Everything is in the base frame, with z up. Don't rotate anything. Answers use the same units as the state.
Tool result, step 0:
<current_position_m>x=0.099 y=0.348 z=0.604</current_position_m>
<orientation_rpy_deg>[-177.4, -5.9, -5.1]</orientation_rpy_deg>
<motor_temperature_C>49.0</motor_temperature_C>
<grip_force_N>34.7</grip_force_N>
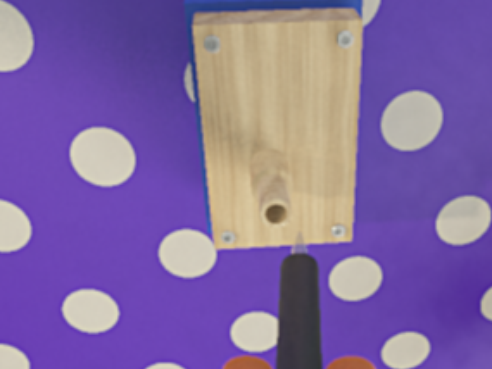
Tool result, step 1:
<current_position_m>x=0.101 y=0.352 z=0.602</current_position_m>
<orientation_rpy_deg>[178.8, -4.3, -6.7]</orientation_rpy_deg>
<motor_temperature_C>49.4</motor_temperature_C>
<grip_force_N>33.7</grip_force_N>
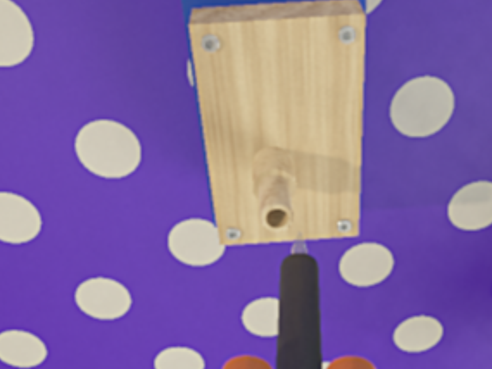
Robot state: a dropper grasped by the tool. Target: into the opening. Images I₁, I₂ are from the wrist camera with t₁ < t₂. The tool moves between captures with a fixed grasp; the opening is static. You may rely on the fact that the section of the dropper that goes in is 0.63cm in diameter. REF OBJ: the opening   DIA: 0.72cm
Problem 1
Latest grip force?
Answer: 33.7 N
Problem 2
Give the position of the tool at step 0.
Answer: x=0.099 y=0.348 z=0.604
